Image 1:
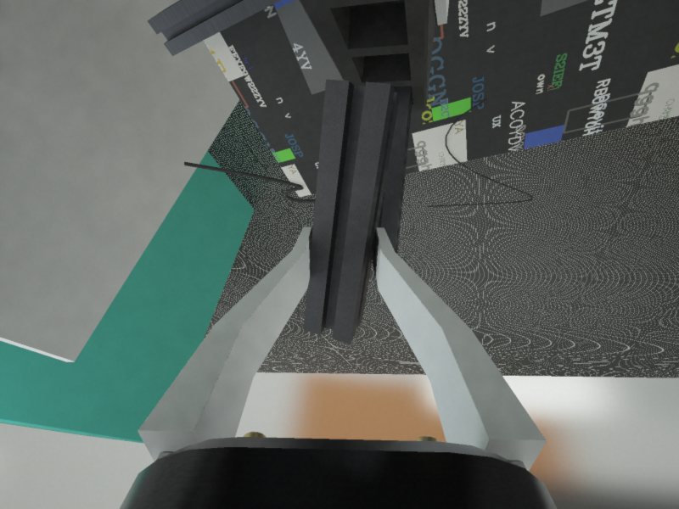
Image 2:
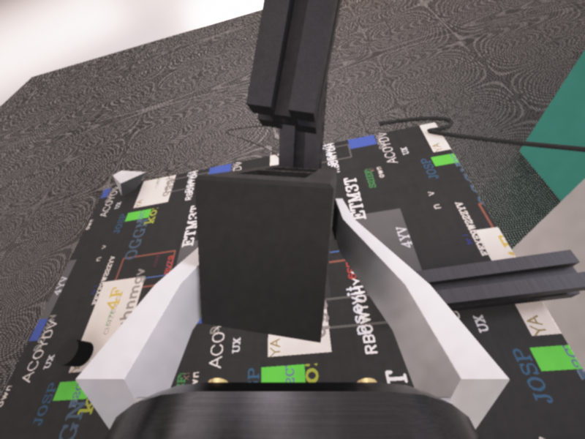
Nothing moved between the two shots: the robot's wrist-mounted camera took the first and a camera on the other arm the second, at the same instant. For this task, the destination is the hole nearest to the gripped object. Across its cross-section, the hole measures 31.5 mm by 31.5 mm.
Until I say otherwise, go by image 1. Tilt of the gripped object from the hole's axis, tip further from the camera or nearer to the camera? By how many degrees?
13° nearer
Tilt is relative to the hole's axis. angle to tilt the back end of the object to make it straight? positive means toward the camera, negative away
+13°
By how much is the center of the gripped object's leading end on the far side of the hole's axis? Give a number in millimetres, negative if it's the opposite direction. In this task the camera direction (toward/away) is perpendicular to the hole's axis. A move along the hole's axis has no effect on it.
3
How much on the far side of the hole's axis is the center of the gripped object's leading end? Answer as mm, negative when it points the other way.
3
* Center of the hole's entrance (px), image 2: (278, 173)
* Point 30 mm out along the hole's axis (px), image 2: (280, 108)
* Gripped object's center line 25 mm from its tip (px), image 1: (358, 142)
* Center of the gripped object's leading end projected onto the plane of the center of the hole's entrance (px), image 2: (283, 173)
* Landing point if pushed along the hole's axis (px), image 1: (369, 32)
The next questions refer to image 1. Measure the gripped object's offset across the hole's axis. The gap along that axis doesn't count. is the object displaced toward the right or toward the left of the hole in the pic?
toward the left
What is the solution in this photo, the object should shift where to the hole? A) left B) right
B
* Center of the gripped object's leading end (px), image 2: (284, 120)
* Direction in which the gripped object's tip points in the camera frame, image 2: [-0.18, 0.98, 0.06]
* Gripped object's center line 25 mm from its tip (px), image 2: (294, 68)
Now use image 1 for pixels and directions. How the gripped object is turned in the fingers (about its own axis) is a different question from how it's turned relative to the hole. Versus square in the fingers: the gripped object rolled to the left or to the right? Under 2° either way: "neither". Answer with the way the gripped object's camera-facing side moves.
Left
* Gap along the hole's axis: 25 mm
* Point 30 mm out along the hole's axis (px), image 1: (366, 95)
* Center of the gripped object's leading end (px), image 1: (365, 88)
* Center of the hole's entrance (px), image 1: (372, 27)
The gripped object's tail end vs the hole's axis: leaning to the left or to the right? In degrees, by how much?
3° left
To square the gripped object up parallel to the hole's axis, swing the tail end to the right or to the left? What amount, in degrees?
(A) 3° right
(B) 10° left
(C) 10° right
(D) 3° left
A
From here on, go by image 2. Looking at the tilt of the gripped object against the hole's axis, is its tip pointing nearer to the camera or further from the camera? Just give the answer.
Nearer
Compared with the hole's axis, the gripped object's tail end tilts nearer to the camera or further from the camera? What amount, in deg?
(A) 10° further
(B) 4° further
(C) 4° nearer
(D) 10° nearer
A
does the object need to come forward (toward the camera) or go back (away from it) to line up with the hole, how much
forward, 3 mm
